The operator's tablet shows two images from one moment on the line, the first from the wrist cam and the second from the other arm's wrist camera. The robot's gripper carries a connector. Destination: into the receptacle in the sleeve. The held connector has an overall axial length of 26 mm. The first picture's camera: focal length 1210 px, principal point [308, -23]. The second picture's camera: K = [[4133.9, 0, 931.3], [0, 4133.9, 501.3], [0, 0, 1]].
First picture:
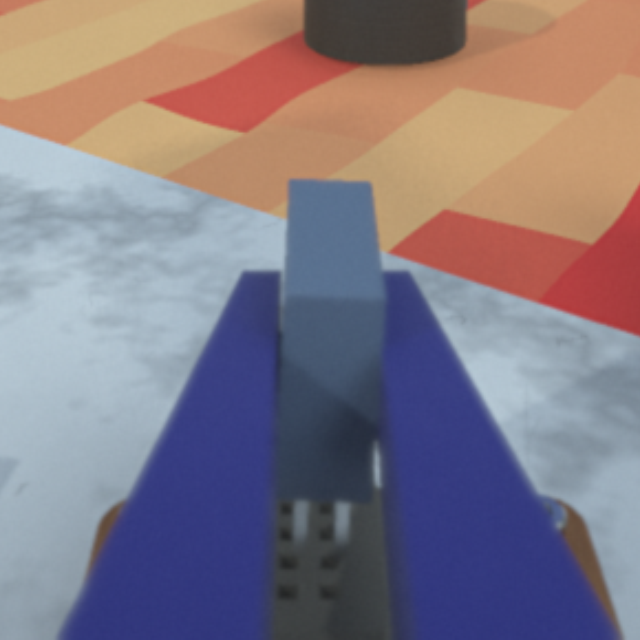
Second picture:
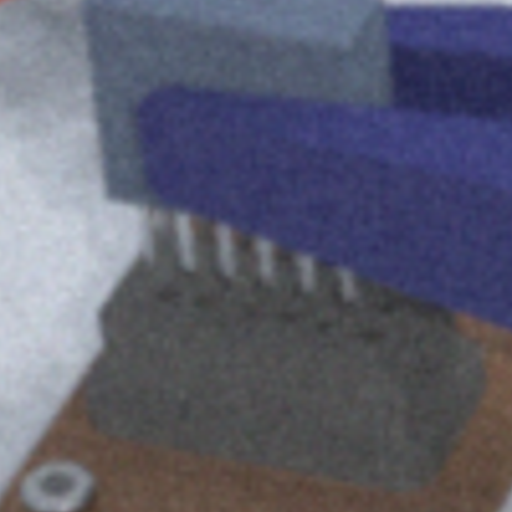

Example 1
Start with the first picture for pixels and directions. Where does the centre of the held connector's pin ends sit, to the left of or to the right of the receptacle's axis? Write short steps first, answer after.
Leading end at [318, 485], receptacle at [309, 519]
Gap along the axis ≈ 2.5 mm
Pushed straight in, it lands at [318, 509]
Its miss has a component of 8.6 px right
Scale that way ≈ 10.82 px/mm
Offset = 8.6 / 10.82 = 0.8 mm
Final answer: Right
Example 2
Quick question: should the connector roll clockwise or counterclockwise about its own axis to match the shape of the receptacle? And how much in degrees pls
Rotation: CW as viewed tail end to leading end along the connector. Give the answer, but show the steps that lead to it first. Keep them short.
Across its leading end, its midline runs from [294, 484] to [343, 486]
Matched to the receptacle, that would run from [294, 484] to [343, 486]
So it's rolled about 0°
Final answer: 0 degrees
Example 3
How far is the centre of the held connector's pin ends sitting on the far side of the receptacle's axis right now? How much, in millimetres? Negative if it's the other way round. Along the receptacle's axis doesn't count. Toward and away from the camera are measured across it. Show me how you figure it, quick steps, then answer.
The first picture: leading end at [318, 485], receptacle at [309, 519]
The second picture: leading end at [260, 265], receptacle at [275, 298]
Let g be the gap along the axis, d the offset away from the first picture's camera, and s the offset to the right in the first picture
s ≈ 0.8 mm
In the first picture it looks 2.9 mm out along the axis: 0.78 g + 0.62 d = 2.9
In the second picture it looks -0.9 mm across the axis (right is positive): -0.89 d + 0.46 s = -0.9
Solving: g = 2.6 mm, d = 1.4 mm
Final answer: 1.4
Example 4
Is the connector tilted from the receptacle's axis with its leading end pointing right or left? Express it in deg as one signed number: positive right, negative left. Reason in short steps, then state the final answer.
Leading end at [318, 485]
20 mm back along its center line: [329, 290]
If it were straight, that would be at [319, 290]
The difference has a component of 10.2 px right
At about 11.32 px/mm, that's 10.2 / 11.32 = 0.9 mm
Its tail end leans asin(0.9 / 20) = 3° that way, so its leading end points left
Final answer: -3
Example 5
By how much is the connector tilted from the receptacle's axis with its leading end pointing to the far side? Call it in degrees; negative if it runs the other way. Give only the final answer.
0
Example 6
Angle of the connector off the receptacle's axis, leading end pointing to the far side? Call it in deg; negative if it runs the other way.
0
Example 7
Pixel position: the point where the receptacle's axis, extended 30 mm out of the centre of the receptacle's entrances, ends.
[309, 219]
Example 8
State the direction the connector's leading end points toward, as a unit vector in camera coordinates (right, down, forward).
[-0.05, 0.97, 0.25]
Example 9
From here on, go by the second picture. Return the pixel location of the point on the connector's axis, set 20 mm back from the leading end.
[238, 58]
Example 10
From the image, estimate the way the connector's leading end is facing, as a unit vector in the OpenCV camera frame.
[-0.02, 0.78, 0.63]
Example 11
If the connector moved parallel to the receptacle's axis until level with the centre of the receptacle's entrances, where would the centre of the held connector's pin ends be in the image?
[263, 289]
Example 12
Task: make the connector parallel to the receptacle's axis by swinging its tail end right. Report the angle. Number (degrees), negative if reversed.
-1
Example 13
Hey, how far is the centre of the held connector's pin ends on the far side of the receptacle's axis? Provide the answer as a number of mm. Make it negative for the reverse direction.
1.4
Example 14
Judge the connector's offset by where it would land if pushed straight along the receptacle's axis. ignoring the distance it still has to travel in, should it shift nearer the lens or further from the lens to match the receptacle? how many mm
nearer the lens, 1.4 mm
